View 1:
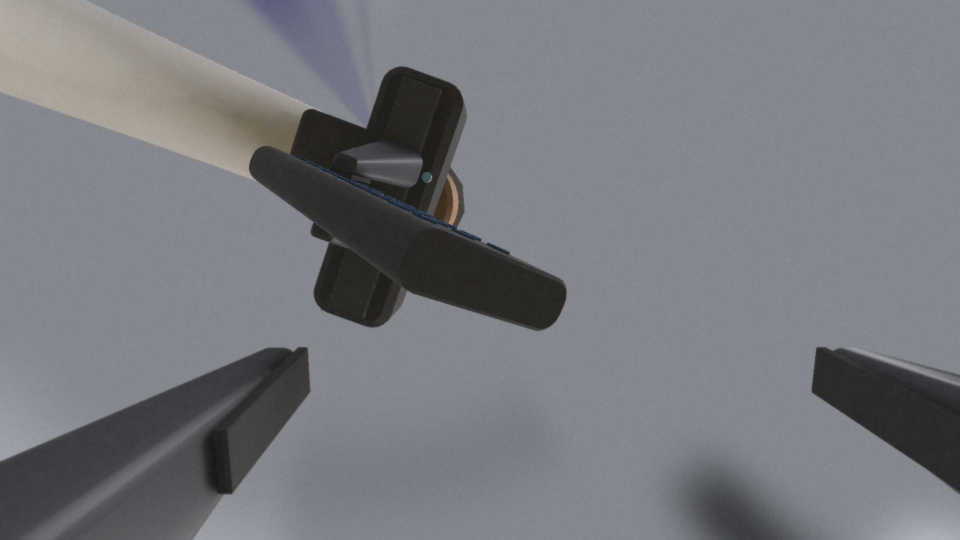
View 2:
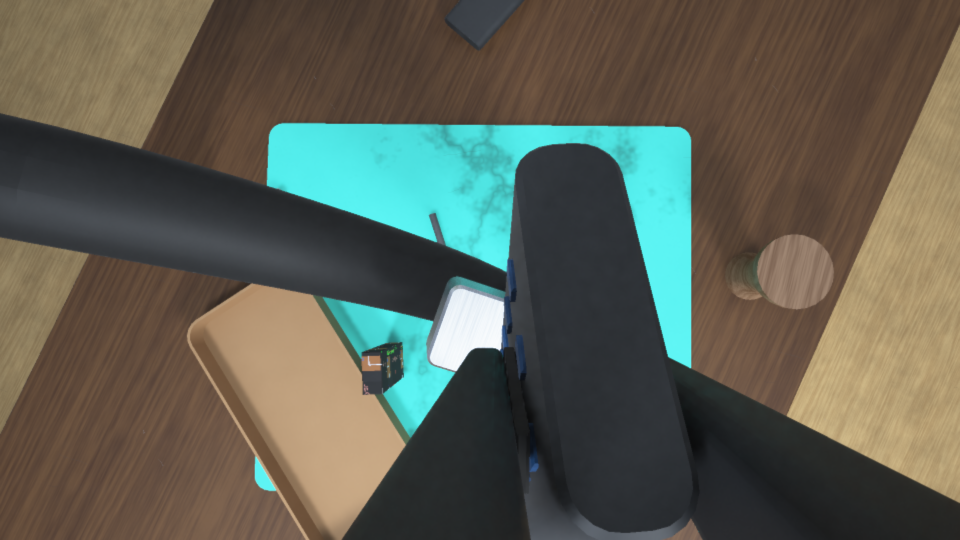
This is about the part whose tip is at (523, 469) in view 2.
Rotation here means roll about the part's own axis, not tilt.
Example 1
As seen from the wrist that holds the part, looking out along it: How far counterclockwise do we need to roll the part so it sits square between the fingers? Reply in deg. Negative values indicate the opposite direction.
-4.5
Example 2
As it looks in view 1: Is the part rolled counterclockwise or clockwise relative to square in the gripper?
clockwise
